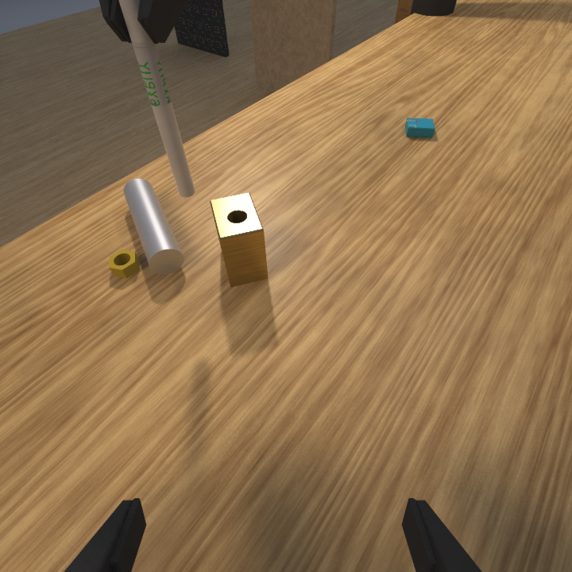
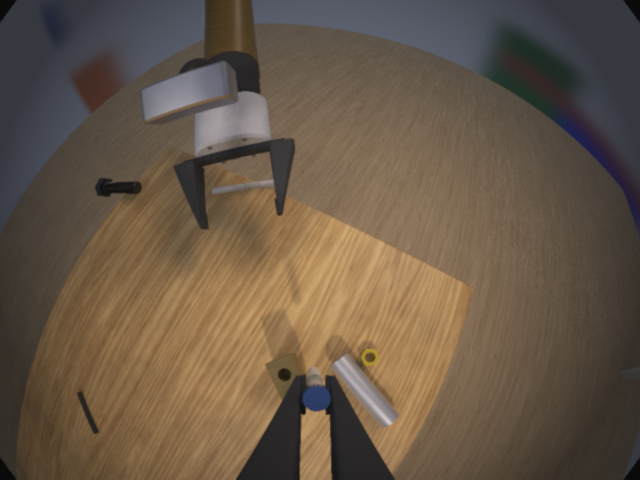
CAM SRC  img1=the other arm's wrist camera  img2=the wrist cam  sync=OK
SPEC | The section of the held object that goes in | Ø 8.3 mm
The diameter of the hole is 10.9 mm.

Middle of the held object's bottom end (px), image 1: [187, 193]
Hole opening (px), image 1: [237, 216]
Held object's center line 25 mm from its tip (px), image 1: [174, 147]
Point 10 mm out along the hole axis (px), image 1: [234, 202]
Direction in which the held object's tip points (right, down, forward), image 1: [0.04, 0.66, 0.75]
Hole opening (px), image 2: [284, 374]
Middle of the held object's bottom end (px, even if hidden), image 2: [313, 371]
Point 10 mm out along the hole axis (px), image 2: [282, 375]
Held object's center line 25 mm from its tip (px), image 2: [314, 376]
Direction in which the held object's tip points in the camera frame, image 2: [-0.04, 0.42, 0.91]
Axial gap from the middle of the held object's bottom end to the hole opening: 16.8 mm
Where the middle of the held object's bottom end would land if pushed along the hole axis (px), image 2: [313, 370]
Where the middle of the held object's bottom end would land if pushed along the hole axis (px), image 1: [194, 218]
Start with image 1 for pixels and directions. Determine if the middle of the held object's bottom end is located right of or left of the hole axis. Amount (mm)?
23.0 mm left
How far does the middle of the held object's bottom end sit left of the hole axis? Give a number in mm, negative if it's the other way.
23.0
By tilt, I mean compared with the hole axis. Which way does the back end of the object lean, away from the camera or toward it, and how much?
Away from the camera, 3 degrees.
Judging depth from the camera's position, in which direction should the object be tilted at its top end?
Toward the camera's position
